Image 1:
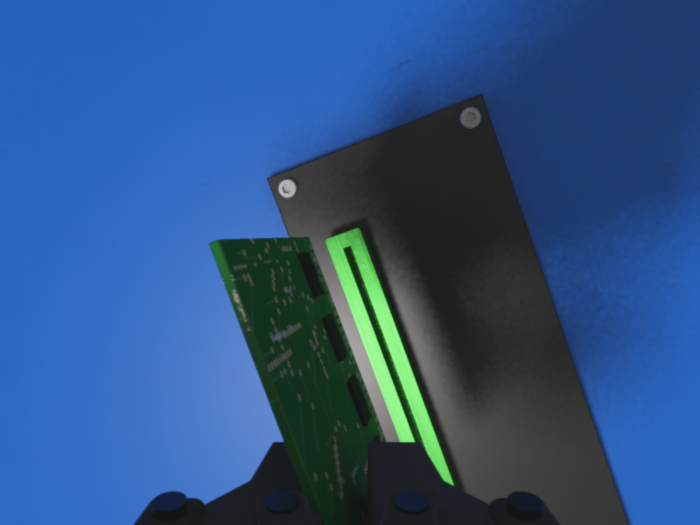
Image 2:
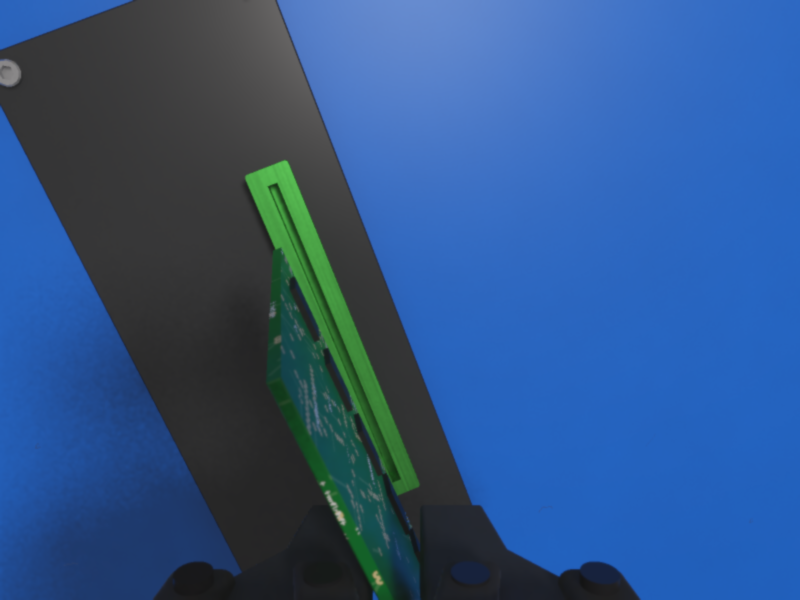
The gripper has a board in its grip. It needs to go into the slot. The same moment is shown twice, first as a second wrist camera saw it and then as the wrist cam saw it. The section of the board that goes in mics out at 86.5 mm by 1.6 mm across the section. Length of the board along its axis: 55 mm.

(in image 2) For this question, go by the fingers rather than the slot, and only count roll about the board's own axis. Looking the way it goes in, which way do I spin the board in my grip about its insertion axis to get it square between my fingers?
Clockwise
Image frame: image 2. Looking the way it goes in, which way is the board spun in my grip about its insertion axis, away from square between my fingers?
Counterclockwise
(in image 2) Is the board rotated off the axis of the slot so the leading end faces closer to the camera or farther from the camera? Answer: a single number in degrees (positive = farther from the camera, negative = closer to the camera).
-5
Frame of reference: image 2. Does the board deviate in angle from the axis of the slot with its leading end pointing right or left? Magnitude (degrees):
Left, 1°
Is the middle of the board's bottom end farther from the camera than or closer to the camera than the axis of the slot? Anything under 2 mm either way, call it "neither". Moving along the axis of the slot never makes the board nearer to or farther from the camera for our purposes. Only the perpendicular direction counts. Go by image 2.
Farther
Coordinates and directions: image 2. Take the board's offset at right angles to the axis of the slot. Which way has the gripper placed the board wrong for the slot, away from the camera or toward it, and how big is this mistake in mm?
Away from the camera, 8.0 mm.
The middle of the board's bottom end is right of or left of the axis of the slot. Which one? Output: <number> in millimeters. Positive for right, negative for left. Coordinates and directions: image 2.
2.0
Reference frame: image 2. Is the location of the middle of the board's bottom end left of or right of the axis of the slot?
Right
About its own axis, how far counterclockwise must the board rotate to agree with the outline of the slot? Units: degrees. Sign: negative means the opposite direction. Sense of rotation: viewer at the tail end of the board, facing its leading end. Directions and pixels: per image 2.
-1
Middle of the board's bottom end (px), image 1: (372, 412)
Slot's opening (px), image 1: (396, 380)
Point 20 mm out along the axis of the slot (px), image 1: (392, 404)
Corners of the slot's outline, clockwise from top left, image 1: (344, 252), (352, 249), (446, 503), (438, 505)
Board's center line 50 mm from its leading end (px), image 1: (331, 516)
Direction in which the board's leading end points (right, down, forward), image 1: [0.16, -0.05, 0.99]
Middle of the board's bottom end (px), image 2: (367, 441)
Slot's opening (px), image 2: (338, 342)
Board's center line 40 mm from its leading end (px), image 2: (401, 582)
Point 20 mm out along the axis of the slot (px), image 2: (343, 367)
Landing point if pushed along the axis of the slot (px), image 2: (351, 369)
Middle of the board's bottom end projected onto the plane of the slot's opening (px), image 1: (385, 356)
